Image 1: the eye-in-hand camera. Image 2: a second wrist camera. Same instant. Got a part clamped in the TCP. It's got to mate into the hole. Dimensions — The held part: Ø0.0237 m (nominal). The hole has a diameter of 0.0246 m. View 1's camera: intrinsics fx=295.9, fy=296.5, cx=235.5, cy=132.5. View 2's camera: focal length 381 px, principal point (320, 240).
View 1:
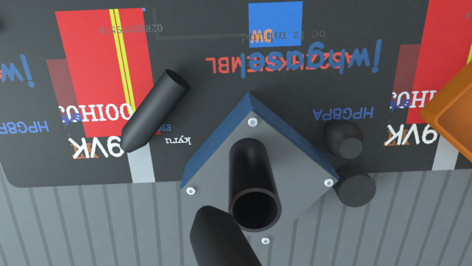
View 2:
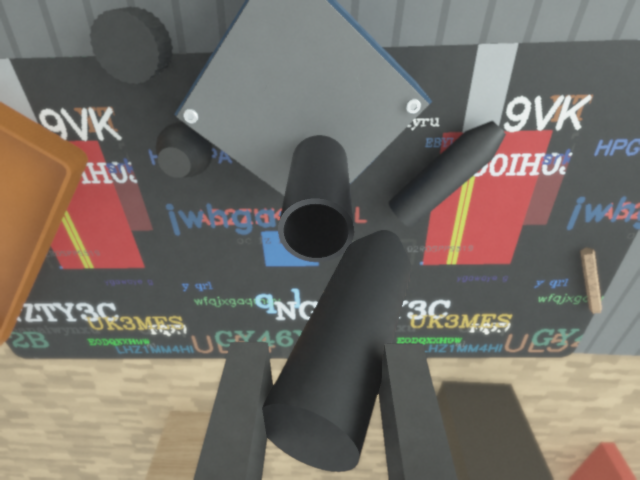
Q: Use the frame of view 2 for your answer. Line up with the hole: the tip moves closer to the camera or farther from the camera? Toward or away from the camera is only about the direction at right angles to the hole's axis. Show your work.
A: View 2: tip at (385, 243), hole at (316, 232)
View 1: tip at (206, 214), hole at (255, 210)
Let g be the gap along the axis, d the offset away from view 2's camera, and s the offset to the right in view 2
s ≈ 25.6 mm
In view 2 it looks 2.7 mm out along the axis: 0.55 g + 0.82 d - 0.13 s = 2.7
In view 1 it looks -0.8 mm out along the axis: 0.6 g - 0.8 d = -0.8
Solving: g = 4.5 mm, d = 4.4 mm
=> closer
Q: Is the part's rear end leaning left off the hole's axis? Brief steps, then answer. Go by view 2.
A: Tip at (385, 243)
50 mm back along its center line: (344, 344)
If it were straight, that would be at (409, 352)
The difference has a component of 63.1 px left
At about 3.79 px/mm, that's 63.1 / 3.79 = 16.6 mm
Its rear end leans asin(16.6 / 50) = 19° that way, so its tip points right
=> yes
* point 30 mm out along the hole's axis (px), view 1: (260, 252)
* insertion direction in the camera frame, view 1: [-0.02, -0.38, 0.93]
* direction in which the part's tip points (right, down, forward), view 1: [-0.35, -0.34, 0.87]
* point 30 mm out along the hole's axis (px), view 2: (313, 284)
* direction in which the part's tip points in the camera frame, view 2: [0.35, -0.54, 0.76]
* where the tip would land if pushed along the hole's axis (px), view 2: (384, 236)
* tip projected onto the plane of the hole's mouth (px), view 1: (206, 209)
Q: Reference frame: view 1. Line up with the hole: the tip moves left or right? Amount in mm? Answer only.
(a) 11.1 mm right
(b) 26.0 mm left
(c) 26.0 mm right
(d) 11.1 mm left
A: c
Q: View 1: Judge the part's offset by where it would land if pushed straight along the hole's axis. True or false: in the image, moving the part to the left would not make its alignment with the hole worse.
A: False
